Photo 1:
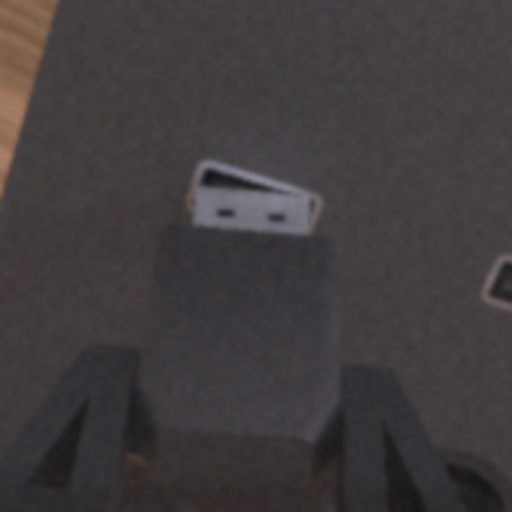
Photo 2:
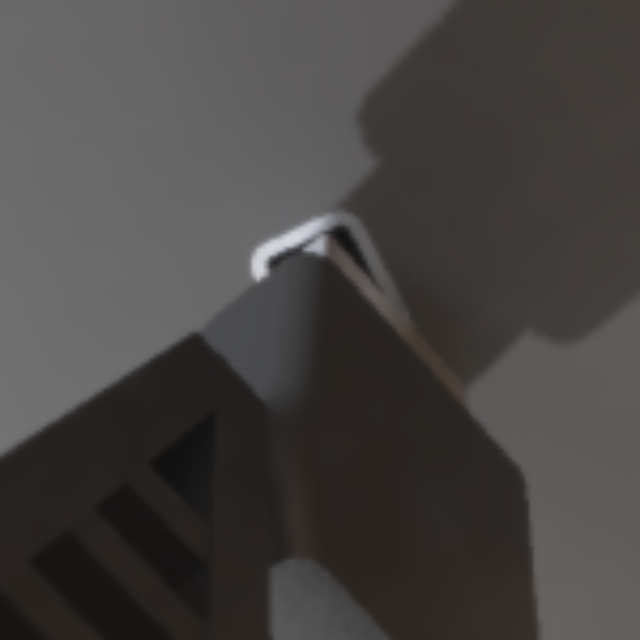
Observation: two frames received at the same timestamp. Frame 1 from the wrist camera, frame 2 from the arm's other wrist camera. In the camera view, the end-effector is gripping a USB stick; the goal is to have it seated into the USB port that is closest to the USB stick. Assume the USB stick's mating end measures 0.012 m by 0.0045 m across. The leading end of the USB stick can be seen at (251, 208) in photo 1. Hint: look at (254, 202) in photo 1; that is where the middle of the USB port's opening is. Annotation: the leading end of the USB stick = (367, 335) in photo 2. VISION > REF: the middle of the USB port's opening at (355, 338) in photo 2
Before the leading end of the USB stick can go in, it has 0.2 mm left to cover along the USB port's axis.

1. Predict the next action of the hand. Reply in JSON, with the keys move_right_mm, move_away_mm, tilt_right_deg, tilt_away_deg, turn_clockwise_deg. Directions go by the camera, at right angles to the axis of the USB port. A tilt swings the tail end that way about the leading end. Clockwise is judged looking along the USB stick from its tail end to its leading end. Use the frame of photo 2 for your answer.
{"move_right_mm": -0.6, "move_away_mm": 0.3, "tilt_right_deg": 0, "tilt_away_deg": 0, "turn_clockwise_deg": 14}
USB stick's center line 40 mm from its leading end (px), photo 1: (236, 427)
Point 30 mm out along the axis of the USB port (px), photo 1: (241, 355)
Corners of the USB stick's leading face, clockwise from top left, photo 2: (263, 281), (326, 230), (469, 390), (406, 439)
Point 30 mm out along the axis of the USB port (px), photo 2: (343, 562)
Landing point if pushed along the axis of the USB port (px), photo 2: (367, 334)
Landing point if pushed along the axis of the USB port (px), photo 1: (251, 207)
